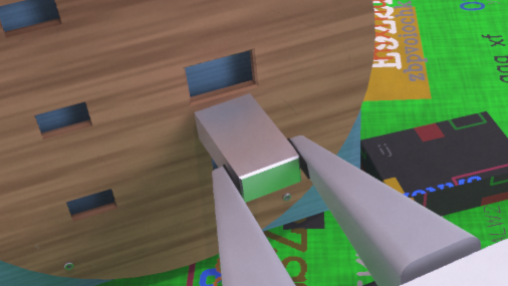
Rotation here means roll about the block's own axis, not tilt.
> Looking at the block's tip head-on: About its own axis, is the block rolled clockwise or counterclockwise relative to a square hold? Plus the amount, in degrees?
Counterclockwise, 6°
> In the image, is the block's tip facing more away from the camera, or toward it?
Away
